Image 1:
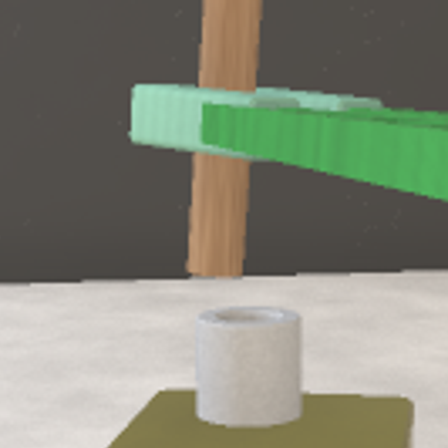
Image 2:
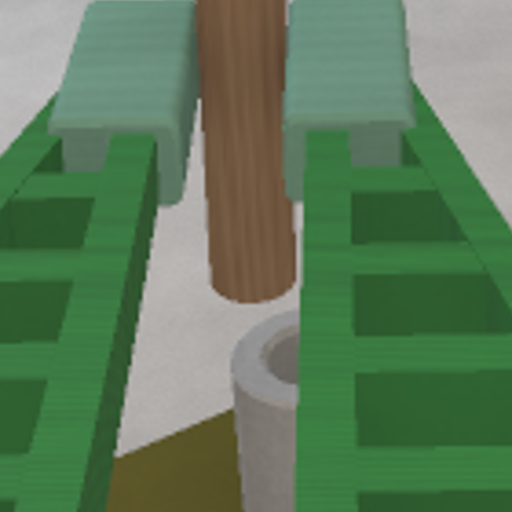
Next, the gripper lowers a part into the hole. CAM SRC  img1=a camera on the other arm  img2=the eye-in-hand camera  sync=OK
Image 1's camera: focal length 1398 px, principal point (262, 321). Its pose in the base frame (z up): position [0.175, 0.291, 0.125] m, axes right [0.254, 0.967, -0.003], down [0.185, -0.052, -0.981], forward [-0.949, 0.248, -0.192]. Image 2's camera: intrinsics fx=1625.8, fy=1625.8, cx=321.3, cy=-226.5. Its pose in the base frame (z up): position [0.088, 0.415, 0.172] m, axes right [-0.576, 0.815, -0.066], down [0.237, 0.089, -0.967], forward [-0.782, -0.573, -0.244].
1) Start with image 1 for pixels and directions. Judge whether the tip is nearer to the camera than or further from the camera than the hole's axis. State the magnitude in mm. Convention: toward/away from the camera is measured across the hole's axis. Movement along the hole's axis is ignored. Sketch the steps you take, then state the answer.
Image 1: tip at (214, 272), hole at (248, 315)
Image 2: tip at (253, 276), hole at (315, 352)
Let g be the gap along the axis, d the offset away from image 1's camera, and s the offset to the right in image 1
s ≈ -4.6 mm
In image 1 it looks 5.9 mm out along the axis: 0.98 g + 0.19 d = 5.9
In image 2 it looks -4.9 mm across the axis (right is positive): 0.78 d + 0.62 s = -4.9
Solving: g = 6.5 mm, d = -2.6 mm
Answer: Nearer, 2.6 mm
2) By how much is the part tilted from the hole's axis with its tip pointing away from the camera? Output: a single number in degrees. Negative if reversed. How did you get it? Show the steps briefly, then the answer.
If it were straight, the part would be seen about 81° from end-on
It's seen about 80° from end-on
Its back end leans 81 - 80 = 1° nearer to the camera, so its tip points further from the camera
Answer: 1
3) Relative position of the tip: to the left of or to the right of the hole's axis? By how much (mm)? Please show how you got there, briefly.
Tip at (214, 272), hole at (248, 315)
Gap along the axis ≈ 6.5 mm
Pushed straight in, it lands at (215, 319)
Its miss has a component of 33.6 px to the left
Scale that way ≈ 7.24 px/mm
Offset = 33.6 / 7.24 = 4.6 mm
Answer: Left, 4.6 mm
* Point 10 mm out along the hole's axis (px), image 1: (248, 244)
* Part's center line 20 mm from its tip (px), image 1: (224, 124)
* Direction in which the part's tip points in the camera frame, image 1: [-0.07, 0.98, 0.20]
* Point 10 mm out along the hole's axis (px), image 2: (307, 248)
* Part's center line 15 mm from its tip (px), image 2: (246, 124)
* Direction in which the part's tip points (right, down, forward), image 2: [0.03, 0.95, 0.31]
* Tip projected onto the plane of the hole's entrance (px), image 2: (259, 343)
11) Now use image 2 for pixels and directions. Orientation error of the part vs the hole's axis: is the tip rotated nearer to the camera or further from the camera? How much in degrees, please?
Further, 4°
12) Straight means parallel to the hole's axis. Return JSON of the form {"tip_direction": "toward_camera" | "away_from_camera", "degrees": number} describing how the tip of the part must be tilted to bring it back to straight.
{"tip_direction": "toward_camera", "degrees": 4}
